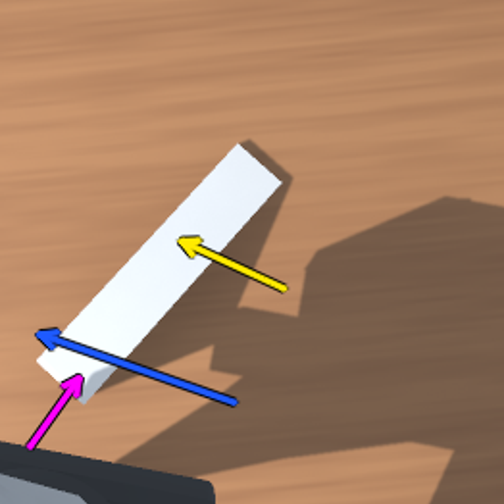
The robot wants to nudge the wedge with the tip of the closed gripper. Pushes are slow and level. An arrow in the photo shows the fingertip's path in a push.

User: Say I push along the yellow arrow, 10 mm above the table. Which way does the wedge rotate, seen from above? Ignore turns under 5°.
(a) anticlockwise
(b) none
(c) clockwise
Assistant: a
